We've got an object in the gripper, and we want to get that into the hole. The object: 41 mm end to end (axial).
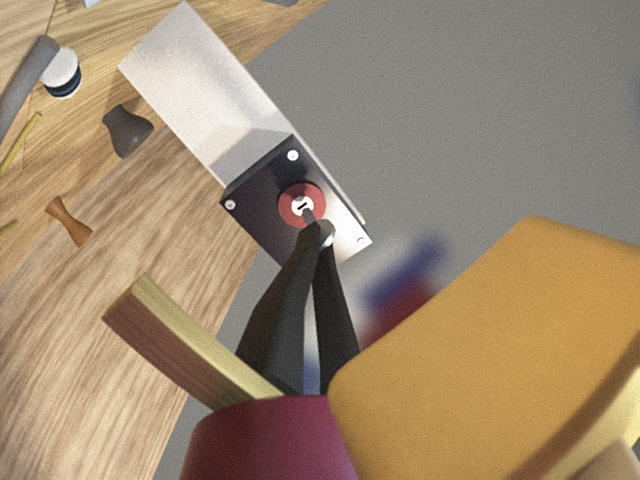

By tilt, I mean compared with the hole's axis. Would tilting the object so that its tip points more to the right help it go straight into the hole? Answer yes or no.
yes
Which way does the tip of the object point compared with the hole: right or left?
Left
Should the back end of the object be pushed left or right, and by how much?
Left, 9°
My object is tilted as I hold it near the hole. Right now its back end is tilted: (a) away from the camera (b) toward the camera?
a
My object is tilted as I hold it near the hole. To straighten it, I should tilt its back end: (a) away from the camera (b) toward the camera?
b
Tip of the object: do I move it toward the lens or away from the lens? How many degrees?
Away from the lens, 7°
